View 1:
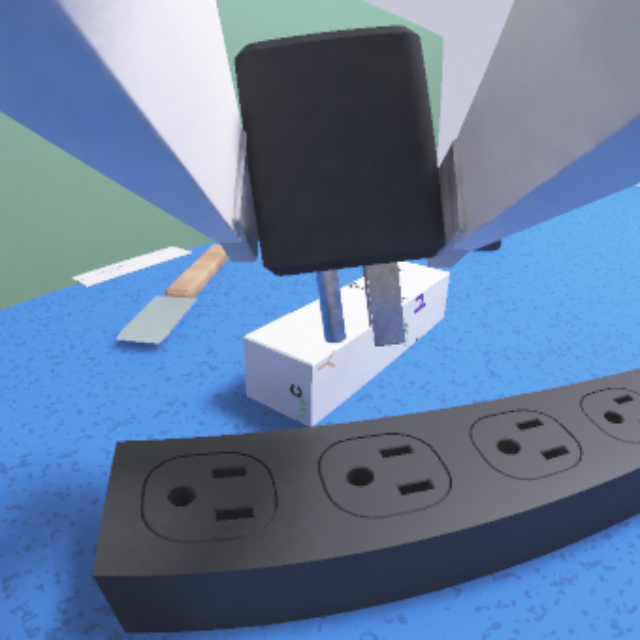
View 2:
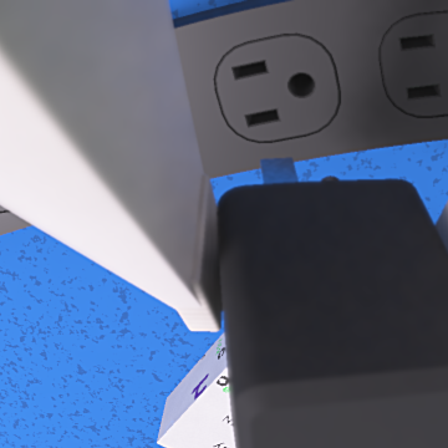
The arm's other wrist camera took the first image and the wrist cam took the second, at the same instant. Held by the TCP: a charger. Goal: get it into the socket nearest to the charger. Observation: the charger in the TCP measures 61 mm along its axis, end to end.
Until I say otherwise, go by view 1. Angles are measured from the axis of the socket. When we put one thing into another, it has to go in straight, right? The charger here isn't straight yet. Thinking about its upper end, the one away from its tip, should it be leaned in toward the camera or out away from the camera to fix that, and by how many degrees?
In toward the camera, 7 degrees.

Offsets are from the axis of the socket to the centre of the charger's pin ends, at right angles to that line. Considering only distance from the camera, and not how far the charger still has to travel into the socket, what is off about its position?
It is too far from the camera

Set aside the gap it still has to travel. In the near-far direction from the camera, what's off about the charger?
It's too far from the camera.

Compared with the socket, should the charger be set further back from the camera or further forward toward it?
Further forward

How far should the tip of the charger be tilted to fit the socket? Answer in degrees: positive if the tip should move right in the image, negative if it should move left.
-10°

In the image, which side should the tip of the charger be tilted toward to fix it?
Left

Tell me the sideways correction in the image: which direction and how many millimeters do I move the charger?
Right, 7.9 mm

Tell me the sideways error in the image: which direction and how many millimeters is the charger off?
Left, 7.9 mm

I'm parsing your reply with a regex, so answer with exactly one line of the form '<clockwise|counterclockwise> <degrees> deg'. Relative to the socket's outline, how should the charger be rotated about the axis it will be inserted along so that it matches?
counterclockwise 13 deg

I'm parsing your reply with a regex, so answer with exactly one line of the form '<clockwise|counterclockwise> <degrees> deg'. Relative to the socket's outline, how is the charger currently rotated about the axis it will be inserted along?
clockwise 13 deg

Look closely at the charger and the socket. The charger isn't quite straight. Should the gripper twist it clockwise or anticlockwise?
anticlockwise
